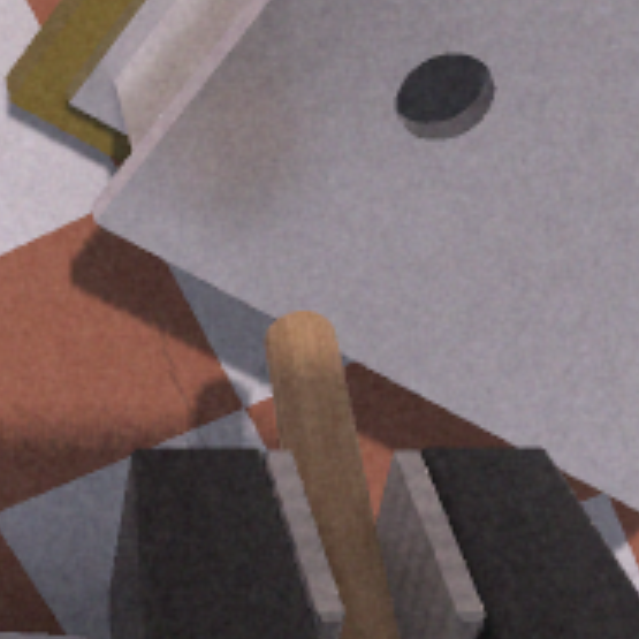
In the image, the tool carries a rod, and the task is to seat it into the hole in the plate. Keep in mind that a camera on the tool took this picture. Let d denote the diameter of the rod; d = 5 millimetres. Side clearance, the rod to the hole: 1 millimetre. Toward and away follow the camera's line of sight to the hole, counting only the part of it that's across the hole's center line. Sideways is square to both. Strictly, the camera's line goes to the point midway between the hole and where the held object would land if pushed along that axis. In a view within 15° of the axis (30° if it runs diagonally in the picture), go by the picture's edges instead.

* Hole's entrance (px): (445, 97)
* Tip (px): (300, 341)
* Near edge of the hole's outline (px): (430, 58)
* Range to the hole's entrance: 16.9 cm
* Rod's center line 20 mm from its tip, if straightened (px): (357, 516)
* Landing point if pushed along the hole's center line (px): (273, 260)

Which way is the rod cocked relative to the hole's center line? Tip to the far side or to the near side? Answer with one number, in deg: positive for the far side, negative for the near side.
5

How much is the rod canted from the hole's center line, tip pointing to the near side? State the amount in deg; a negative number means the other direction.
-5

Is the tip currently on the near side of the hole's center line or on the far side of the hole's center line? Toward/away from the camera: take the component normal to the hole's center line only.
Far side

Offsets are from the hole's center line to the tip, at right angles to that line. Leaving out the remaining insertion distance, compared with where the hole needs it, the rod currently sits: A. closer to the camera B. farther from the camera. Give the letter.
B

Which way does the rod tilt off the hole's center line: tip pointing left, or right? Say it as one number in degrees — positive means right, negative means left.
4

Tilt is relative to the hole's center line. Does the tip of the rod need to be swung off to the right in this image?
No.
